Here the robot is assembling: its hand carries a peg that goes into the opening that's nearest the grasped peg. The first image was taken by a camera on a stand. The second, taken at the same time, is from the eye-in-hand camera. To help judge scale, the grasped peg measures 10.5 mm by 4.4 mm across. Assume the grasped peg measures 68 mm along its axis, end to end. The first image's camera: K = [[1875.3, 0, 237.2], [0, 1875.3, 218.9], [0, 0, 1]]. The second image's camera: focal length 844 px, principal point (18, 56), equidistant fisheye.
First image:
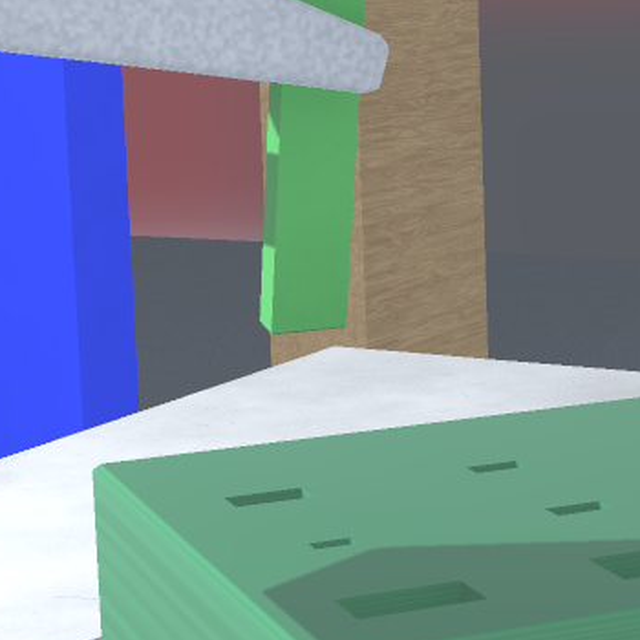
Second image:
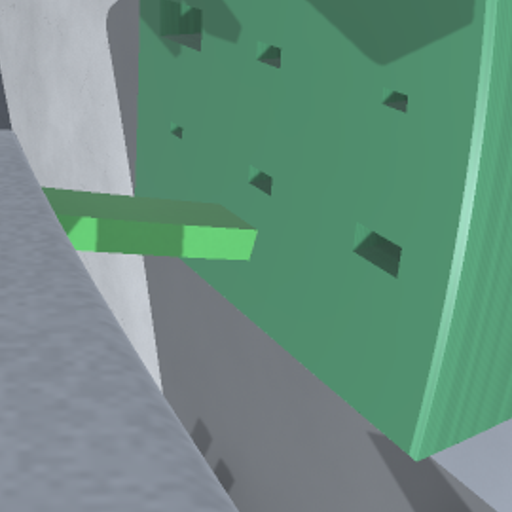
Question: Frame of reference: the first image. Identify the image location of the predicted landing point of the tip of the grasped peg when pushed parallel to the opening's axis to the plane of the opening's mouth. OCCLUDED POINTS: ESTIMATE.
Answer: (310, 504)

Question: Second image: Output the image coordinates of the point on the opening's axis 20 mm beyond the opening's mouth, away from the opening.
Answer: (269, 274)

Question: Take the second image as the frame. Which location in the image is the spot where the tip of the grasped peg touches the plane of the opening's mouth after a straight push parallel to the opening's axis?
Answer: (366, 205)

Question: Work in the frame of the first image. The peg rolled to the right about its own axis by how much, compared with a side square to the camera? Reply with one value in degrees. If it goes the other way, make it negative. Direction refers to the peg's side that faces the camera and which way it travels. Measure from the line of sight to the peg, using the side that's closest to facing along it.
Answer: +22

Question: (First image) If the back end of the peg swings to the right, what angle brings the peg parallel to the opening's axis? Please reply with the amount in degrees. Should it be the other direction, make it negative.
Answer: -5

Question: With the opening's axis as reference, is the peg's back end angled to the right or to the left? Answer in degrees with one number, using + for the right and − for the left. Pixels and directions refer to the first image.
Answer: +5

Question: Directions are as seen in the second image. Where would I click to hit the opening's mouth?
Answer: (376, 249)

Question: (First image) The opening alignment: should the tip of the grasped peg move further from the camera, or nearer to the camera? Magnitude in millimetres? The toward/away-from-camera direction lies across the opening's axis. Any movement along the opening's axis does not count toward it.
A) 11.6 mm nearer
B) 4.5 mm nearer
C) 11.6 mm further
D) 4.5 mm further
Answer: D

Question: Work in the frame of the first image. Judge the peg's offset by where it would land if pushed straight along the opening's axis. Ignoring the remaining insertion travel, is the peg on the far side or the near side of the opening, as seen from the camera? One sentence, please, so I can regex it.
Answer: It is on the near side.

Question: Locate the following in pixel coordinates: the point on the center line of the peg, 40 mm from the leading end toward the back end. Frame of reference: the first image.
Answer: (317, 27)

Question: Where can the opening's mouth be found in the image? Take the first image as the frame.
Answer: (269, 497)

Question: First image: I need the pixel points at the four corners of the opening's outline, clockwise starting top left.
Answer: (224, 497), (301, 487), (314, 496), (236, 507)

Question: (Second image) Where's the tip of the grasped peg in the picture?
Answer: (236, 231)

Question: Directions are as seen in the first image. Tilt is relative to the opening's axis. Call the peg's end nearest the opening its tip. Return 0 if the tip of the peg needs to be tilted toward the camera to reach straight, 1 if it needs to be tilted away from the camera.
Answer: 0

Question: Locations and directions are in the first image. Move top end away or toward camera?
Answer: away

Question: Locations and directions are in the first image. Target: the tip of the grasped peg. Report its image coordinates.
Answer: (303, 326)

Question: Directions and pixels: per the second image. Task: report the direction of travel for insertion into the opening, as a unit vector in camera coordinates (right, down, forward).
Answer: [0.96, -0.07, 0.29]

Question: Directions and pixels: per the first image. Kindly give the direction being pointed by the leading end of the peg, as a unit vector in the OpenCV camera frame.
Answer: [-0.03, 0.94, 0.33]

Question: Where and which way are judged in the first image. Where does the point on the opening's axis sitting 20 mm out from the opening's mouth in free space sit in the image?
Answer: (262, 351)

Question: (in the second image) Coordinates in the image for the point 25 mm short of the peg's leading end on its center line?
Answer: (74, 219)

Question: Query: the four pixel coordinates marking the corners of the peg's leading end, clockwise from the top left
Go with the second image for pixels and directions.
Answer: (222, 207), (257, 232), (250, 256), (216, 230)

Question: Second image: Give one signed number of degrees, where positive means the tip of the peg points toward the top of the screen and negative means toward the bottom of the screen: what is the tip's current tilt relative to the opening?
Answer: -11

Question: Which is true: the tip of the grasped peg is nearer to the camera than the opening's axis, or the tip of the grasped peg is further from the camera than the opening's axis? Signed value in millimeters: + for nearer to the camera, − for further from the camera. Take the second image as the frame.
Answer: -0.3
